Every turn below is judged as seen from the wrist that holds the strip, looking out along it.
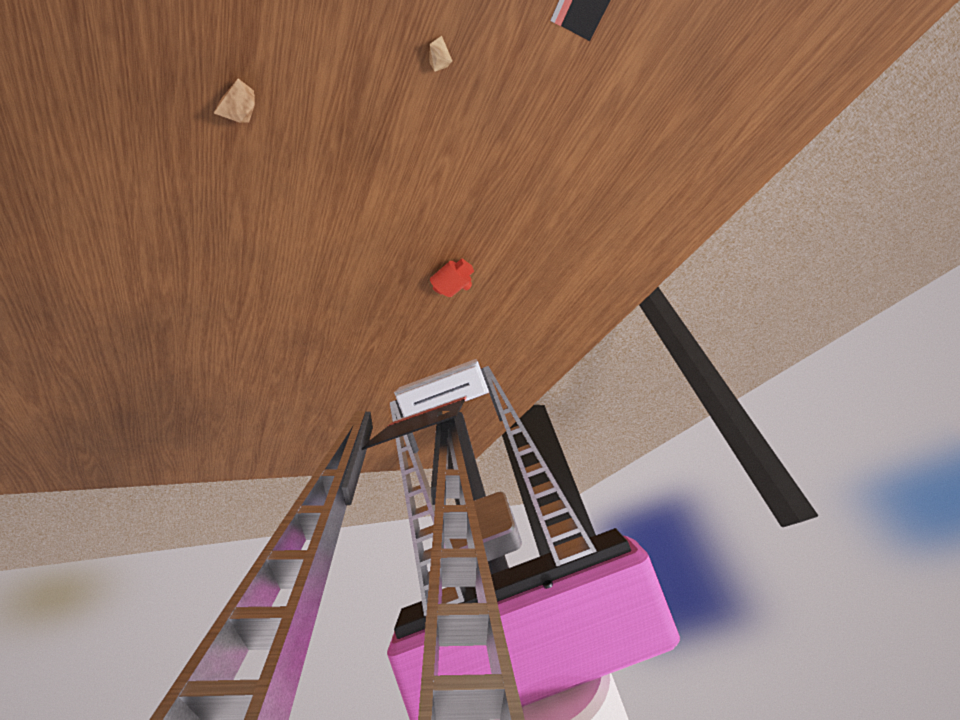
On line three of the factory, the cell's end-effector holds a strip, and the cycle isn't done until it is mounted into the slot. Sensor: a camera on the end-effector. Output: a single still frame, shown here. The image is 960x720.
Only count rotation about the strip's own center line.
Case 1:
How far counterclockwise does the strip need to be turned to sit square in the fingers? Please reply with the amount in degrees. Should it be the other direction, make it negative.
-20
